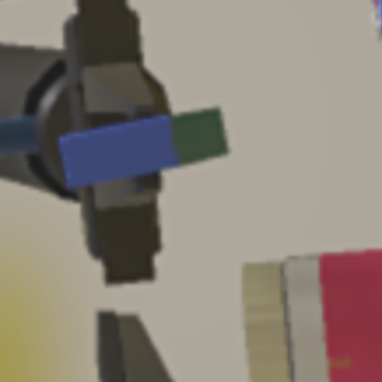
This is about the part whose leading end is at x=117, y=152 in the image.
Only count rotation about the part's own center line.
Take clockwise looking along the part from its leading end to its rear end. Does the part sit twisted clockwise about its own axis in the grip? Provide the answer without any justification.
no
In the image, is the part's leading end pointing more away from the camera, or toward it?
toward
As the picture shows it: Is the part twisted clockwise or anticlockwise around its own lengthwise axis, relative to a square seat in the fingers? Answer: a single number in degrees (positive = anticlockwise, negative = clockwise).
+6
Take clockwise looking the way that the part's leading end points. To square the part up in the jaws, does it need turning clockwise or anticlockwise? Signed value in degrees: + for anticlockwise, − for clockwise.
+6
